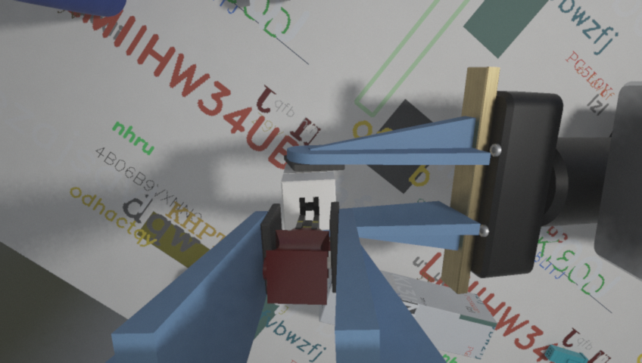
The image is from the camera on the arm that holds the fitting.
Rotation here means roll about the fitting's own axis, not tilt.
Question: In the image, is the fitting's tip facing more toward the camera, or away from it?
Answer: Away
